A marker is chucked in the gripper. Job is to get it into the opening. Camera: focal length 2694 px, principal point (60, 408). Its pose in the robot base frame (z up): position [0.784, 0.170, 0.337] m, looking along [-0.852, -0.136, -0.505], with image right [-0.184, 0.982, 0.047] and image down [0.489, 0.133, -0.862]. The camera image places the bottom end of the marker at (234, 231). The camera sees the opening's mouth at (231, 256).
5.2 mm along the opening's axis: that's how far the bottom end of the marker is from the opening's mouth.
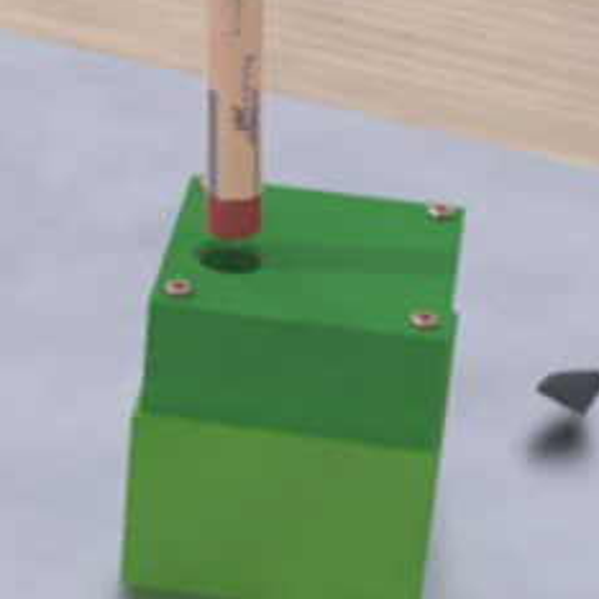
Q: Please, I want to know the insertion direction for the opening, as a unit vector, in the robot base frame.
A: [0.00, 0.00, -1.00]
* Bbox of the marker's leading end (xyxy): [210, 223, 258, 239]
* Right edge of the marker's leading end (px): (258, 231)
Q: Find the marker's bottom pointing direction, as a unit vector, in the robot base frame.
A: [0.10, 0.09, -0.99]
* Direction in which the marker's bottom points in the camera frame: [0.03, 0.92, 0.40]
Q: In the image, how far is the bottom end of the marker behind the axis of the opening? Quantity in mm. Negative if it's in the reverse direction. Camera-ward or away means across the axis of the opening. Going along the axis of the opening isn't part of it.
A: 1.8
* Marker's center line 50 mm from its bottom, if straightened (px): (253, 16)
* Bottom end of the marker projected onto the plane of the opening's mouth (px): (232, 253)
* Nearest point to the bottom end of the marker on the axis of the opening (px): (233, 235)
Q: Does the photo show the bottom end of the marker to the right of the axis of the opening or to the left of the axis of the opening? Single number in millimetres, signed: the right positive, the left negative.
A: 0.2
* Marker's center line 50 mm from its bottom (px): (234, 7)
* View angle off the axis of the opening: 63°
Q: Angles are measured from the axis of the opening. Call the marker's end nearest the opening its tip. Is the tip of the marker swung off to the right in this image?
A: Yes.
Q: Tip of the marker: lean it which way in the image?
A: Left
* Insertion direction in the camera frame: [-0.05, 0.86, 0.50]
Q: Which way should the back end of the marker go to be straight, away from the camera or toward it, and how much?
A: Toward the camera, 6 degrees.
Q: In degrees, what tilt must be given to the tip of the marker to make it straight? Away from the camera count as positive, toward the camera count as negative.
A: +6°
